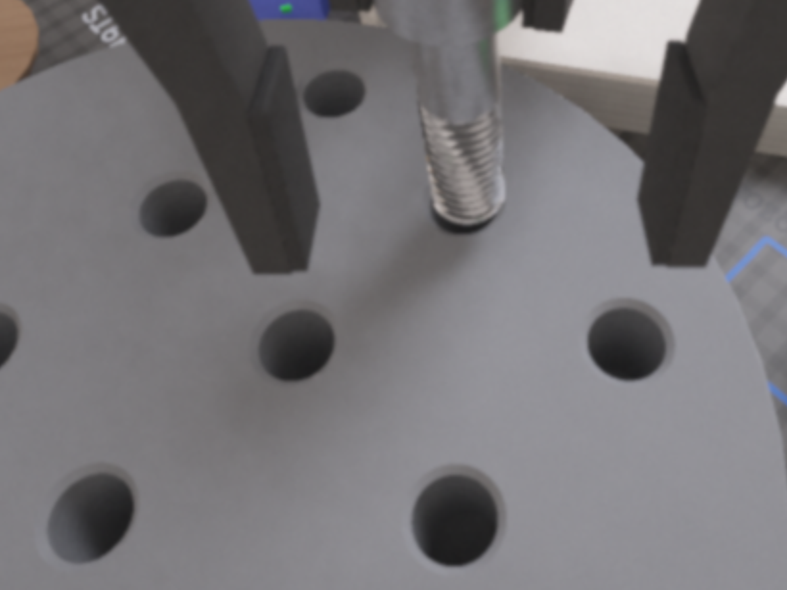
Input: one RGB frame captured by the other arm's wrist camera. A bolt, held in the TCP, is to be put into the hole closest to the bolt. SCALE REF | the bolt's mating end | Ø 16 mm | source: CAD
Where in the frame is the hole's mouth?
[463, 201]

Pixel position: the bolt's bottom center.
[468, 196]

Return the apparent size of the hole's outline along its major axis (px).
70 px

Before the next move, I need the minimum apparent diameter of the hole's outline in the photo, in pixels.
59 px

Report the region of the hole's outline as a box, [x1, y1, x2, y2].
[428, 172, 498, 231]

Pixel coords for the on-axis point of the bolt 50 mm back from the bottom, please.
[452, 17]

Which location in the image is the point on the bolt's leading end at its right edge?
[500, 192]

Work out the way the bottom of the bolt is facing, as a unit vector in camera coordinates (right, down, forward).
[0.04, 0.58, 0.81]

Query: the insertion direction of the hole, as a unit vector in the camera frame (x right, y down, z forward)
[0.04, 0.53, 0.85]

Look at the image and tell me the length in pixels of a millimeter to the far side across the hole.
3.6

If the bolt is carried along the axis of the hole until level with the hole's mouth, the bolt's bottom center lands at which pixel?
[470, 217]

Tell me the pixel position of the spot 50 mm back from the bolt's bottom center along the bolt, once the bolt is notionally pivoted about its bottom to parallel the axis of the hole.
[450, 30]

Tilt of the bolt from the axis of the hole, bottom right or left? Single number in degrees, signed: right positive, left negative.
-0.5

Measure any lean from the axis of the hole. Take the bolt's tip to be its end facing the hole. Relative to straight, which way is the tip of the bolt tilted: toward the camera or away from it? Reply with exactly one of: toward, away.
toward

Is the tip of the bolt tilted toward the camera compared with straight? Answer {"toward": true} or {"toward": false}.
{"toward": true}

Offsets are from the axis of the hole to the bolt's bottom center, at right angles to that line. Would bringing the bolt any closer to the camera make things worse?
Yes
